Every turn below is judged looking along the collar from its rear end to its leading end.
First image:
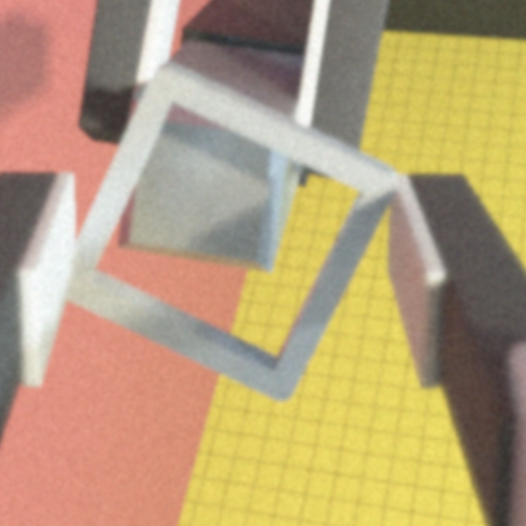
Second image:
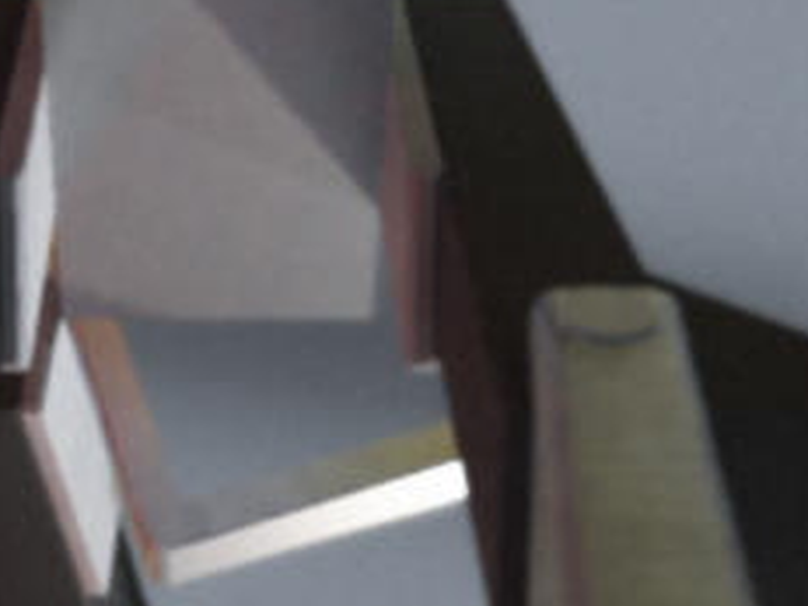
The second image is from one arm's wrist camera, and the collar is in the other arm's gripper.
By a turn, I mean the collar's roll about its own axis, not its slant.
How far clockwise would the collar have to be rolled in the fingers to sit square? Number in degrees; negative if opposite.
-24
